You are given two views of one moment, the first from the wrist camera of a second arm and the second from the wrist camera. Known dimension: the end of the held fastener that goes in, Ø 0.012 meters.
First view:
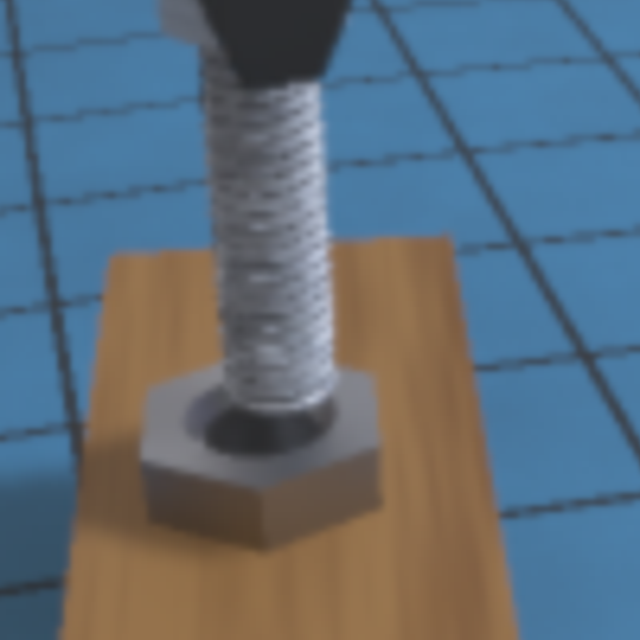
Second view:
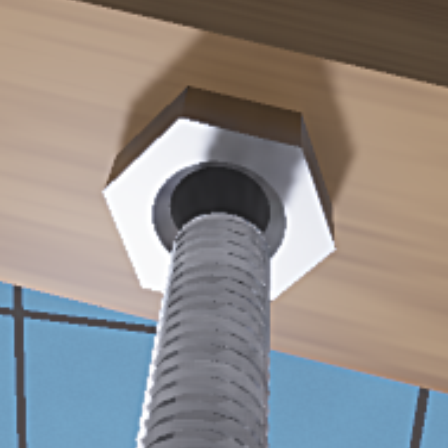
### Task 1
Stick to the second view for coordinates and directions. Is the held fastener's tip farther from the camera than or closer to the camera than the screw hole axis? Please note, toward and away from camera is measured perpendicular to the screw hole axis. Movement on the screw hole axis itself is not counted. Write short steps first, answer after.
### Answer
The second view: tip at (221, 252), screw hole at (218, 220)
The first view: tip at (279, 386), screw hole at (260, 415)
Let g be the gap along the axis, d the offset away from the second view's camera, and s the offset to the right in the second view
s ≈ 0.9 mm
In the second view it looks 3.6 mm out along the axis: 0.6 g + 0.8 d - 0.01 s = 3.6
In the first view it looks 2.9 mm out along the axis: 0.85 g + 0.03 d + 0.52 s = 2.9
Solving: g = 2.8 mm, d = 2.4 mm
Final answer: Farther
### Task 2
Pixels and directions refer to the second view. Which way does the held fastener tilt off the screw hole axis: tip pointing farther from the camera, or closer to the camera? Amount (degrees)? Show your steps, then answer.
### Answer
If it were straight, the held fastener would be seen about 39° from end-on
It's seen about 38° from end-on
Its back end leans 39 - 38 = 1° closer to the camera, so its tip points farther from the camera
Final answer: 1° farther
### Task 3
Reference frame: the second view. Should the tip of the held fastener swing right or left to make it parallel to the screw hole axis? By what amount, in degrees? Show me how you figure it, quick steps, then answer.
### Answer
Tip at (221, 252)
20 mm back along its center line: (208, 387)
If it were straight, that would be at (204, 387)
The difference has a component of 3.7 px right
At about 10.31 px/mm, that's 3.7 / 10.31 = 0.4 mm
Its back end leans asin(0.4 / 20) = 1° that way, so its tip points left
Final answer: 1° right
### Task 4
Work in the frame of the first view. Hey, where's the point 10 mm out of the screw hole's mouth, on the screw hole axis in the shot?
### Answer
(254, 333)
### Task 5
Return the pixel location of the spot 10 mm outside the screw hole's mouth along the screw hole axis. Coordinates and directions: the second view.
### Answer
(210, 276)
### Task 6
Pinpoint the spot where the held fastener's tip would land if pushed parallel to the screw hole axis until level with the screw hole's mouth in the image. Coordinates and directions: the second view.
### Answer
(223, 237)
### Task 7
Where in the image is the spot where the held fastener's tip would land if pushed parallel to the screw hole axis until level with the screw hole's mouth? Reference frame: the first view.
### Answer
(281, 409)
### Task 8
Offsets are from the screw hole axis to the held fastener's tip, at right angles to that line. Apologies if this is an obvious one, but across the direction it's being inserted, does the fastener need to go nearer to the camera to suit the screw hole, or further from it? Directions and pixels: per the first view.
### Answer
nearer
